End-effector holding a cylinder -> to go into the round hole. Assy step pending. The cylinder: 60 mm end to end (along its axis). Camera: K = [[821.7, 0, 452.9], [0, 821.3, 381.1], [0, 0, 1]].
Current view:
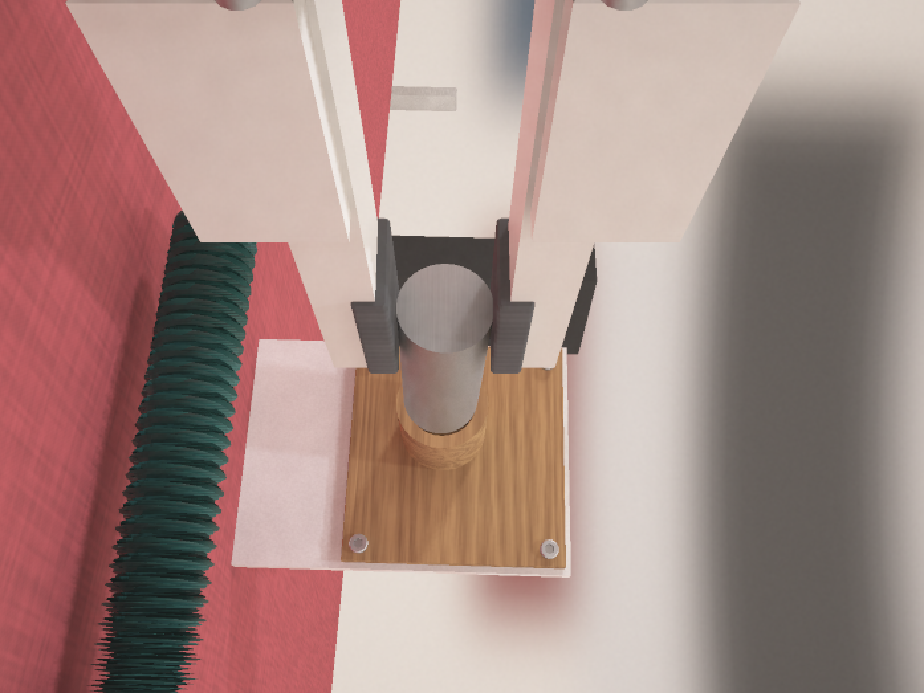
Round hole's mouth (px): (442, 403)
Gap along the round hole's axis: 26.9 mm
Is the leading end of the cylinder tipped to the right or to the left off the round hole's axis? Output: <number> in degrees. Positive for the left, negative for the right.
2
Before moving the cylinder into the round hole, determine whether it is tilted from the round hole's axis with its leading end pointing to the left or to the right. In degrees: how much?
Left, 2 degrees
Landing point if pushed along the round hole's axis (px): (441, 426)
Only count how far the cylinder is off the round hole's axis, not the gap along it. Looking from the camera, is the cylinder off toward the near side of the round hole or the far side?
Near side
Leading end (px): (440, 397)
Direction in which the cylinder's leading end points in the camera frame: [-0.03, 0.33, 0.94]
